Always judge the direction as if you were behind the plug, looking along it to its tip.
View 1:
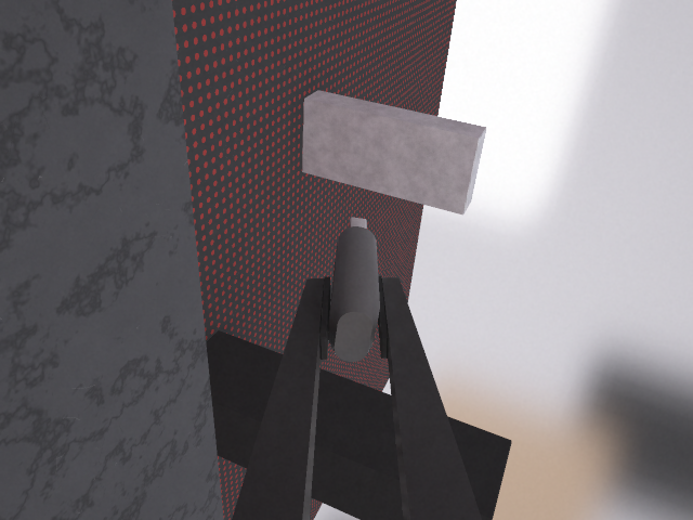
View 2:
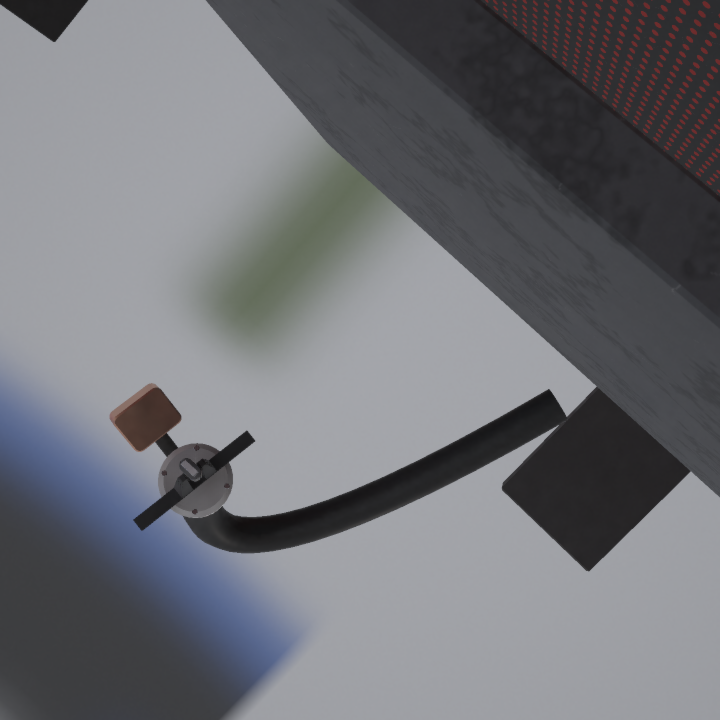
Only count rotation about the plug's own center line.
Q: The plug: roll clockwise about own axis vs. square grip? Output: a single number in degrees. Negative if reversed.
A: 9
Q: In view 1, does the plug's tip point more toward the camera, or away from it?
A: Away
